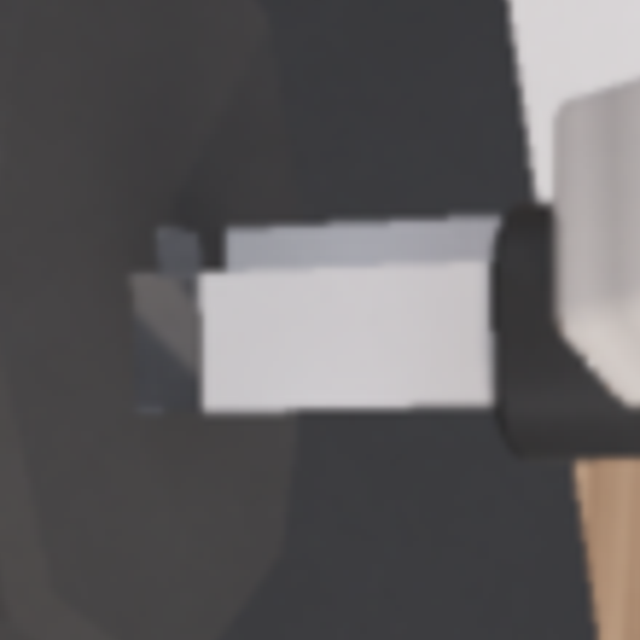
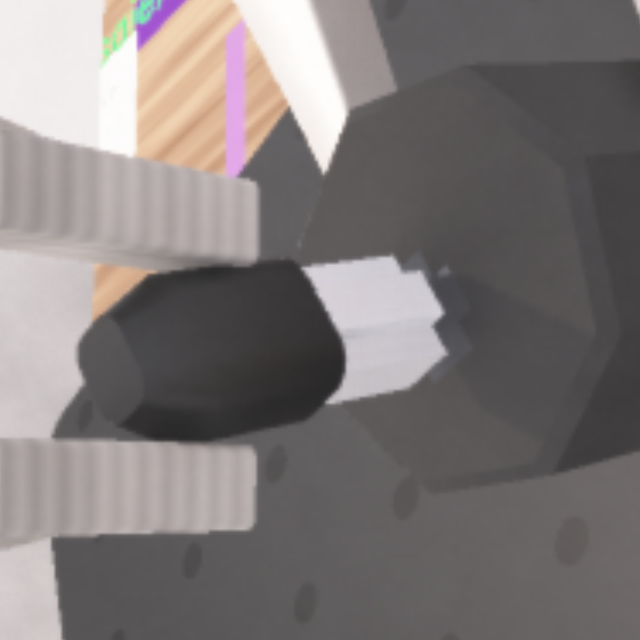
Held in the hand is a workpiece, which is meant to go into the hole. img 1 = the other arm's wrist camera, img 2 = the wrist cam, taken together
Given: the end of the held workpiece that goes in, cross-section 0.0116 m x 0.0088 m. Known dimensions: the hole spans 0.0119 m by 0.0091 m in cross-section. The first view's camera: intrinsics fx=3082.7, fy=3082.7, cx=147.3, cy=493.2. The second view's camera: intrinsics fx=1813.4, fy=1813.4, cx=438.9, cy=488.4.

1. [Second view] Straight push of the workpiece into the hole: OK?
Yes. It's lined up and straight, so guide it straight in.
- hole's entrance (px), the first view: (181, 342)
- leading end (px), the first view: (243, 342)
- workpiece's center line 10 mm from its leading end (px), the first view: (433, 336)
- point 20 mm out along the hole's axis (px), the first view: (565, 330)
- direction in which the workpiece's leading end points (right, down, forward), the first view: [-0.91, 0.01, 0.40]
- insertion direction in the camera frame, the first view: [-0.92, 0.01, 0.40]
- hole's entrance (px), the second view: (426, 317)
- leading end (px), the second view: (403, 321)
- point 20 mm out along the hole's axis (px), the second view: (281, 341)
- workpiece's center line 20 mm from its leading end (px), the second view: (254, 346)
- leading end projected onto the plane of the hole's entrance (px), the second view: (425, 317)
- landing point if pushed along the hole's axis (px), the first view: (181, 344)
